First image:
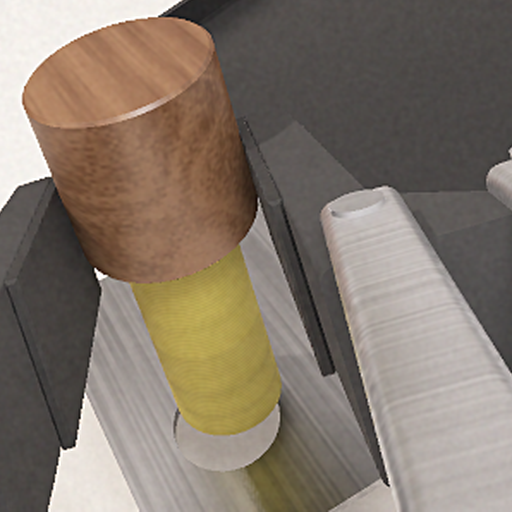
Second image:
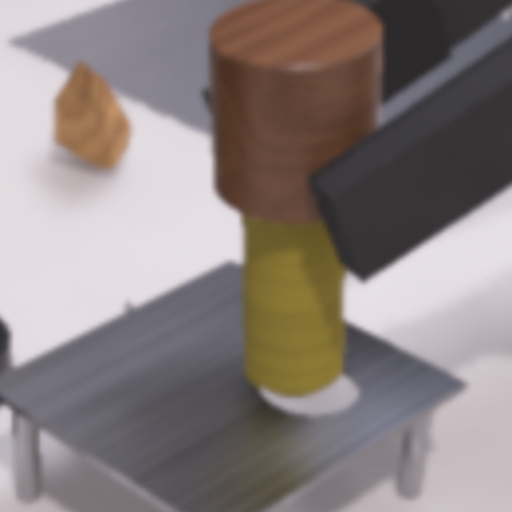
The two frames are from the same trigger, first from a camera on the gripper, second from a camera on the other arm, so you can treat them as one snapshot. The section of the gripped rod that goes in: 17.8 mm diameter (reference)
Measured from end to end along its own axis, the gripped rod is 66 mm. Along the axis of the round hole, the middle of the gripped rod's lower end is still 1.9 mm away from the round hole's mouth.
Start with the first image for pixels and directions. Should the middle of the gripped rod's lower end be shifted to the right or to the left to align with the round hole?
left

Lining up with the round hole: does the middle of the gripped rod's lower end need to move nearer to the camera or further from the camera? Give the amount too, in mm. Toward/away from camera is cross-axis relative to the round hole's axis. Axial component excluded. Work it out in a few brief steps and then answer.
The first image: leading end at [231, 396], round hole at [225, 419]
The second image: leading end at [293, 374], round hole at [309, 385]
Let g be the gap along the axis, d the offset away from the first image's camera, and s the offset to the right in the first image
s ≈ 2.2 mm
In the first image it looks 2.9 mm out along the axis: 0.6 g + 0.8 d - 0.01 s = 2.9
In the second image it looks 1.7 mm out along the axis: 0.83 g - 0.38 d + 0.42 s = 1.7
Solving: g = 1.9 mm, d = 2.2 mm
Answer: 2.2 mm nearer

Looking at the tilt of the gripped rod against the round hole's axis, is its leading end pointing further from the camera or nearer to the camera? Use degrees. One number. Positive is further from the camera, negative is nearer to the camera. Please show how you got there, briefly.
If it were straight, the gripped rod would be seen about 38° from end-on
It's seen about 41° from end-on
Its back end leans 41 - 38 = 3° further from the camera, so its leading end points nearer to the camera
Answer: -3

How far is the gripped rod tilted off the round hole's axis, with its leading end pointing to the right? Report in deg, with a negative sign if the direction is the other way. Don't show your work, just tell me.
-1
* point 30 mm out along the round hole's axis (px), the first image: [176, 298]
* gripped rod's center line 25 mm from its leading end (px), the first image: [192, 287]
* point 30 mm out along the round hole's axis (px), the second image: [323, 240]
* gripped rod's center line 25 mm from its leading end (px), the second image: [293, 255]
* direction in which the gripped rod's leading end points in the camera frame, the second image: [0.06, 0.76, 0.64]
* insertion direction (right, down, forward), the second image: [-0.01, 0.78, 0.63]
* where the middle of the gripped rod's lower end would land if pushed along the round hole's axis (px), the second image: [292, 383]
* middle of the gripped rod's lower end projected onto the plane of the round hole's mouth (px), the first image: [233, 403]
